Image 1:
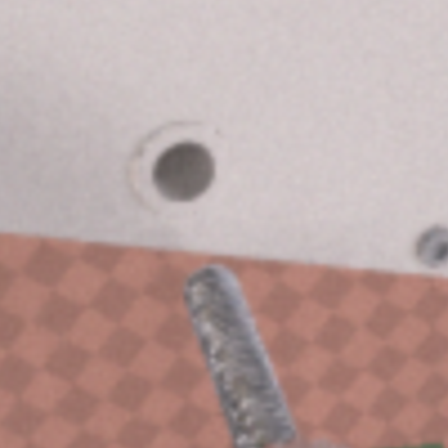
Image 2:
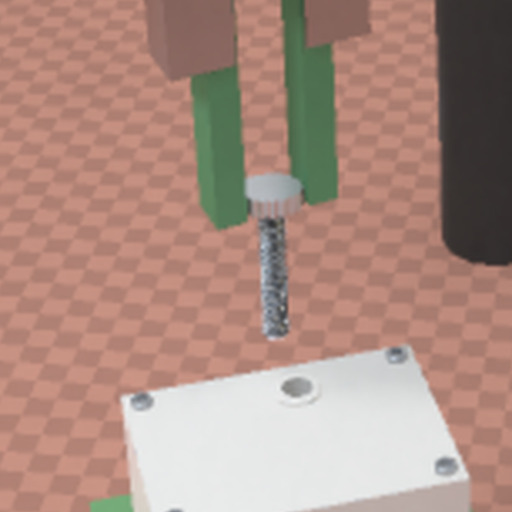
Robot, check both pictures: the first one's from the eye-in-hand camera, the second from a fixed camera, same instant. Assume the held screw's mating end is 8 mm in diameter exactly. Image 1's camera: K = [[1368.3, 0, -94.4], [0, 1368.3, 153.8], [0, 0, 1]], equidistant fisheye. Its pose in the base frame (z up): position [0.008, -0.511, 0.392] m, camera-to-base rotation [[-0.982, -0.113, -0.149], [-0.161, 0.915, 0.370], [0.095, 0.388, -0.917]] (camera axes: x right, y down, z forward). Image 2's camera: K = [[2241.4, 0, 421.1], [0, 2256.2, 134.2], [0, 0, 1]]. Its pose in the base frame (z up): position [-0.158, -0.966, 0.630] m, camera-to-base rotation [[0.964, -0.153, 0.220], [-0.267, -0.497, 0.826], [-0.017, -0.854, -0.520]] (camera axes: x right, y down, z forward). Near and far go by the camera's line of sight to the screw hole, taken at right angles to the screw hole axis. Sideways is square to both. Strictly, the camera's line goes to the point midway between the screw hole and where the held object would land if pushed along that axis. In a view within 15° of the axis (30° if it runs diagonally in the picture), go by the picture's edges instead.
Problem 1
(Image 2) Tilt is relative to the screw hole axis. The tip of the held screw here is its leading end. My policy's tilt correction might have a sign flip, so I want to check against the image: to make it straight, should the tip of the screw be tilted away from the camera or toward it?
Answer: The tip should be tilted away from the camera.
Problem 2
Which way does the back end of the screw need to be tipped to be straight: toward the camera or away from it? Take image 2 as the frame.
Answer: The back end needs to be tipped toward the camera.
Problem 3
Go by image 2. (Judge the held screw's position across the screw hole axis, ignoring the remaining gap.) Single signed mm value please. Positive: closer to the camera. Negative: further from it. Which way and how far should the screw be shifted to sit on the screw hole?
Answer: 11
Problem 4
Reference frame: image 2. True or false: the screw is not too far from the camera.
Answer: False
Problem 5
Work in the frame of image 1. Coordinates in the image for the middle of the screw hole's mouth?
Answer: (184, 172)
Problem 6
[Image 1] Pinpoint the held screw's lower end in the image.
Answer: (209, 287)
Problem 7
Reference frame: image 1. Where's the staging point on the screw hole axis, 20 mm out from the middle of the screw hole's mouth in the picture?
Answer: (226, 234)
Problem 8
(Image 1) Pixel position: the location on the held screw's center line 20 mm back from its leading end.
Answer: (243, 377)
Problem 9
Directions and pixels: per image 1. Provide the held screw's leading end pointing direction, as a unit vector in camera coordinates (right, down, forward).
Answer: [-0.03, -0.49, 0.87]
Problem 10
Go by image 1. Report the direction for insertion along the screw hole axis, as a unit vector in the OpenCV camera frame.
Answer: [-0.09, -0.39, 0.92]
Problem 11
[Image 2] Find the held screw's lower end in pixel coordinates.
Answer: (276, 333)
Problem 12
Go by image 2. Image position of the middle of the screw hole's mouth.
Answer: (297, 387)
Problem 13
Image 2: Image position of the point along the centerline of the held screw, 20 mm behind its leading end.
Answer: (273, 273)
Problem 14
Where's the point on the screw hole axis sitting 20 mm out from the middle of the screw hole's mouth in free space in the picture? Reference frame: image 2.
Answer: (294, 332)
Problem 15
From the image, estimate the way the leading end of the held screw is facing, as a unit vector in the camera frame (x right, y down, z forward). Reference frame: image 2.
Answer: [0.01, 0.91, 0.41]
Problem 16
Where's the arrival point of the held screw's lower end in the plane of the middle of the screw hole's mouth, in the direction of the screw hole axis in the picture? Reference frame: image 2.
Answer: (278, 366)
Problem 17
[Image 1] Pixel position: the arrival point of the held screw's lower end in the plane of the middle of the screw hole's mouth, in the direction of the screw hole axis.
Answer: (185, 247)
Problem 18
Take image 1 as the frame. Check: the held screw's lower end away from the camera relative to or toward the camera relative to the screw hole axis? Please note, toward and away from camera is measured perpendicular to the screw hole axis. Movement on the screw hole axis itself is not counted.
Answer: away
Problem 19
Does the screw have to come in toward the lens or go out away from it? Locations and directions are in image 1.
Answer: in
